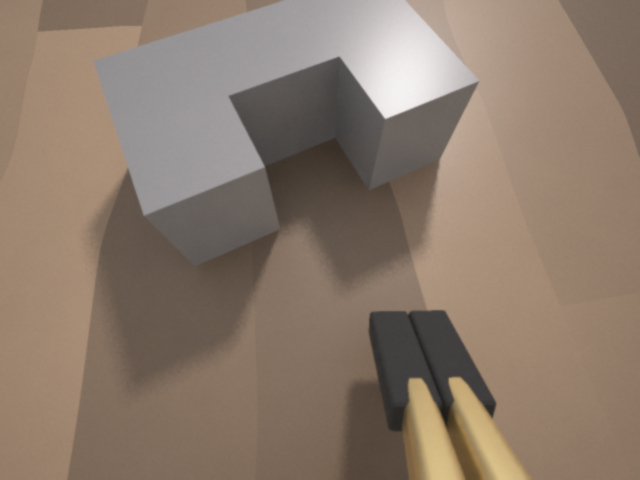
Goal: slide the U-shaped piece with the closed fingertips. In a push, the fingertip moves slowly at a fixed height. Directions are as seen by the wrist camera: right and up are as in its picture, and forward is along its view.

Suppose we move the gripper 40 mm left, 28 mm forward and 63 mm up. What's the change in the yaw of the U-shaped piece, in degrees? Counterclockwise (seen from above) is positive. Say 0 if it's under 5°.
-24

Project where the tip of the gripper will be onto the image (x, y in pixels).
[257, 99]

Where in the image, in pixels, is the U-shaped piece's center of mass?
[284, 109]

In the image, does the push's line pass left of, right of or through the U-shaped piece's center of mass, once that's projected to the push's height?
Left of it
